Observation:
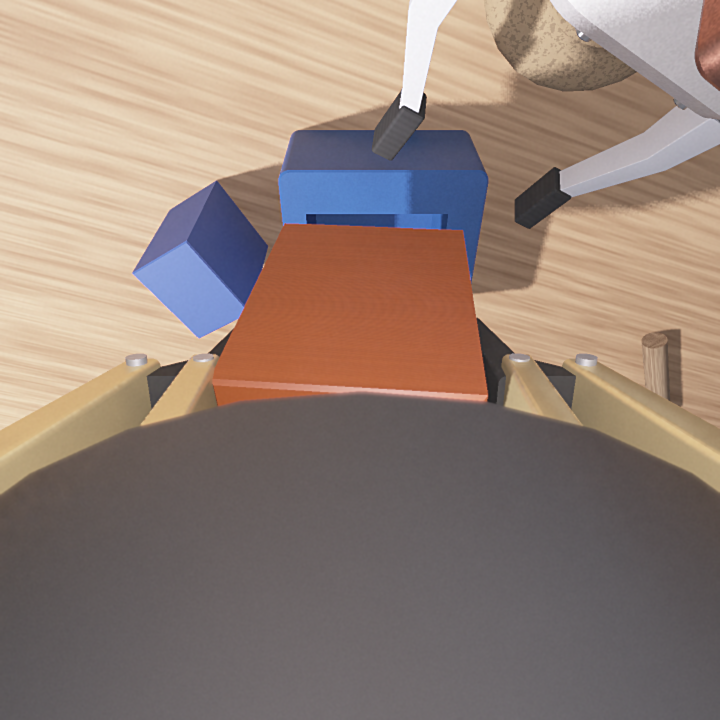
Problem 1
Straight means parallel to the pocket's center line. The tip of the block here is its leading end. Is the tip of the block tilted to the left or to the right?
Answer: The tip is tilted to the right.
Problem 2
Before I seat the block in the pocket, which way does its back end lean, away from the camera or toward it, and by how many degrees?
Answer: Toward the camera, by 4 degrees.
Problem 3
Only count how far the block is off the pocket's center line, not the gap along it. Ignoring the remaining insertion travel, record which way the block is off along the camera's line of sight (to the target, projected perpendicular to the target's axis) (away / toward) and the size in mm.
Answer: Toward, 19.2 mm
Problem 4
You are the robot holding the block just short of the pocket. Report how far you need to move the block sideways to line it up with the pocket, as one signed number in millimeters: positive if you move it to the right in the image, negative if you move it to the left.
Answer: +1.9 mm
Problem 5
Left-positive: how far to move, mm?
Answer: -1.9 mm
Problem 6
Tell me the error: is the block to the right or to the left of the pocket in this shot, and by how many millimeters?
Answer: To the left, 1.9 millimeters
